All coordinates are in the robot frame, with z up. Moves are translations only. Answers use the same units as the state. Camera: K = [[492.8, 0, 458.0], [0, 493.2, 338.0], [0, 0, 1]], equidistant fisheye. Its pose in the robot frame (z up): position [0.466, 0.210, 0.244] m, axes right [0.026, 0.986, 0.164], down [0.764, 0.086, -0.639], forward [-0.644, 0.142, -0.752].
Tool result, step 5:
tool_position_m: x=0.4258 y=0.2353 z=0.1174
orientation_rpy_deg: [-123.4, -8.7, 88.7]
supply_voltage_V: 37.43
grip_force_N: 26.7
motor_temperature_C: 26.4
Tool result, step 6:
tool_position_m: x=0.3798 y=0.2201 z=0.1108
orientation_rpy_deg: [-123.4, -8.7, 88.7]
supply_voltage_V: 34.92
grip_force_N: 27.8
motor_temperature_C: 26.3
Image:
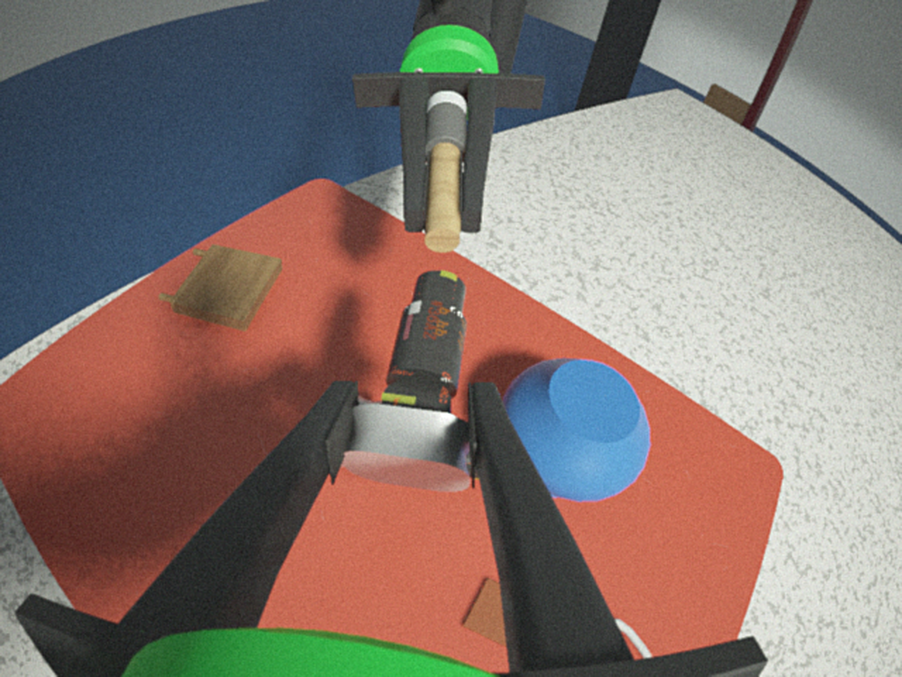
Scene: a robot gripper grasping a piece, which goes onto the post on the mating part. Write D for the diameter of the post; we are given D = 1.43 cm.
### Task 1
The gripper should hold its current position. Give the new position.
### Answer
x=0.3798 y=0.2201 z=0.1108
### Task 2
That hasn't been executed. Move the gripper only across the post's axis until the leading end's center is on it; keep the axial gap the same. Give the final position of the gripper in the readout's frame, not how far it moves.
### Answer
x=0.3795 y=0.2205 z=0.1086
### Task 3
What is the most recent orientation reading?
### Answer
[-123.4, -8.7, 88.7]
